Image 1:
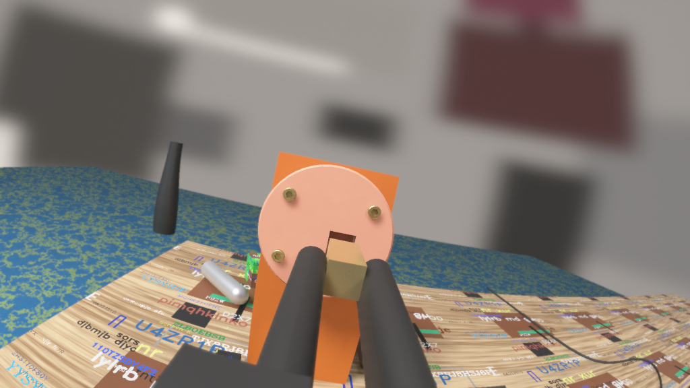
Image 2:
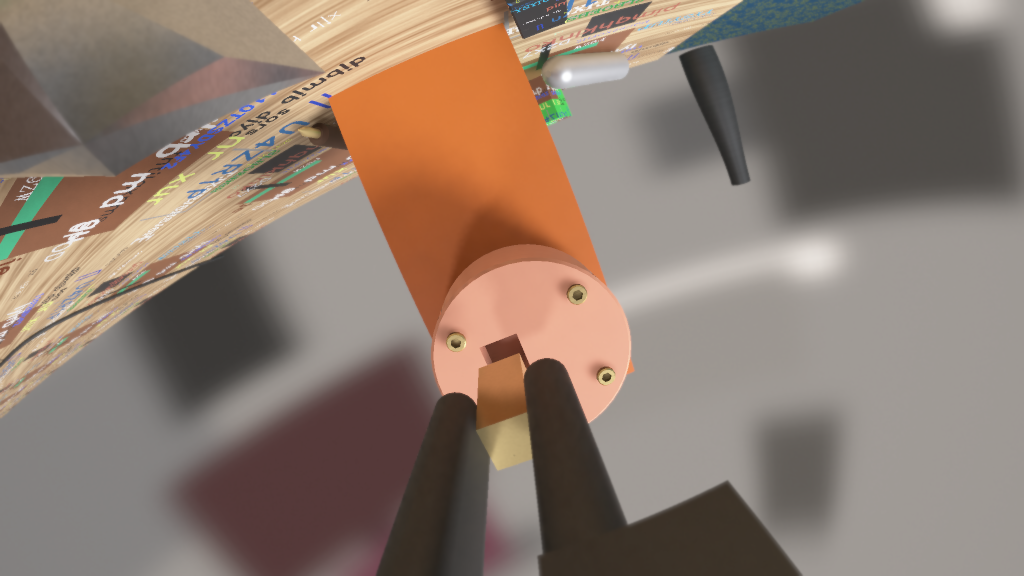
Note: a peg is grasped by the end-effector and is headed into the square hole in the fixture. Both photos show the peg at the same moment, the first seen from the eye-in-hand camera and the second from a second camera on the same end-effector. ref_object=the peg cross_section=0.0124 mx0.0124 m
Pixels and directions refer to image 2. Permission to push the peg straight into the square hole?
Yes. It's lined up and straight, so push it straight in.

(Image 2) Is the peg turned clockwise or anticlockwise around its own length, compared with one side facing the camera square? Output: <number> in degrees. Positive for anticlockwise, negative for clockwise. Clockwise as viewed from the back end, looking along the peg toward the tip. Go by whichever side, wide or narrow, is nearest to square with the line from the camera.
17
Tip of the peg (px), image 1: [341, 254]
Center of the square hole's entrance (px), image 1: [340, 246]
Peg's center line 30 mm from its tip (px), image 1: [343, 278]
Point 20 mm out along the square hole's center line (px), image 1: [341, 257]
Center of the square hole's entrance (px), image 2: [505, 357]
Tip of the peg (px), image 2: [507, 378]
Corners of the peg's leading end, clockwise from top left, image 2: [478, 368], [519, 352], [534, 388], [495, 403]
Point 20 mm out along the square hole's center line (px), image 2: [507, 385]
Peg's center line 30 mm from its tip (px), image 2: [512, 437]
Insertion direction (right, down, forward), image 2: [-0.04, -0.24, 0.97]
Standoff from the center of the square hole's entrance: 15.4 mm
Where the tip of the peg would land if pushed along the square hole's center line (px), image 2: [505, 357]
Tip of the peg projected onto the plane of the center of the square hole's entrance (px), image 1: [340, 246]
